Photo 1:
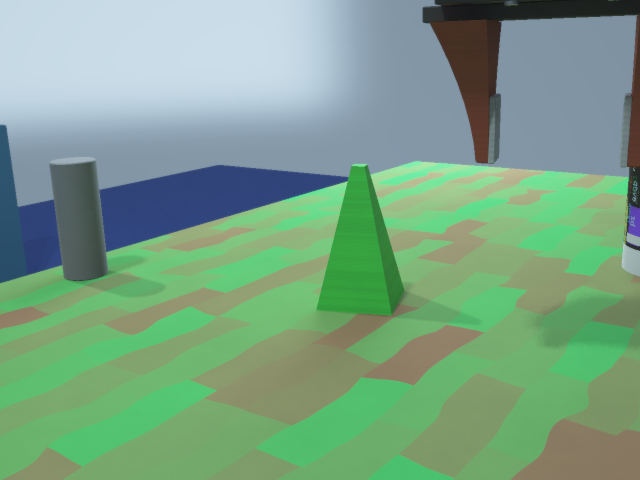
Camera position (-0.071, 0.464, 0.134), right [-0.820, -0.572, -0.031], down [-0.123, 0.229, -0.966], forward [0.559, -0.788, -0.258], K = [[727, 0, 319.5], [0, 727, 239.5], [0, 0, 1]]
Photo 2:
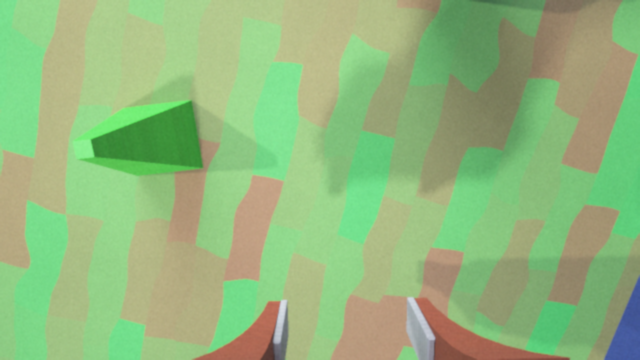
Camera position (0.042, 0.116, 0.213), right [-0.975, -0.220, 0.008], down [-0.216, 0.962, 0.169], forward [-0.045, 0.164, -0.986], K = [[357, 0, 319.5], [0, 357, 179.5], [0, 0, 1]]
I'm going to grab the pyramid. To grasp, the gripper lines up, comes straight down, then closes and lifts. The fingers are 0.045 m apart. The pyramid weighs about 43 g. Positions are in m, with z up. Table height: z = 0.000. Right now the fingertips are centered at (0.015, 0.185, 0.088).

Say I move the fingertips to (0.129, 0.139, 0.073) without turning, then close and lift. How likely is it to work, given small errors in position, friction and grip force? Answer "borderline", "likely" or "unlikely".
unlikely

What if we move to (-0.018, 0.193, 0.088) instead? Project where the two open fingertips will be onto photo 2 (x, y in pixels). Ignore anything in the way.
(366, 350) and (482, 348)

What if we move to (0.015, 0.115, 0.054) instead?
(327, 130) and (429, 128)

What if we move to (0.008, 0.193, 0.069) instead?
(303, 310) and (405, 308)

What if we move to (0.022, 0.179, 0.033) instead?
(285, 246) and (370, 244)
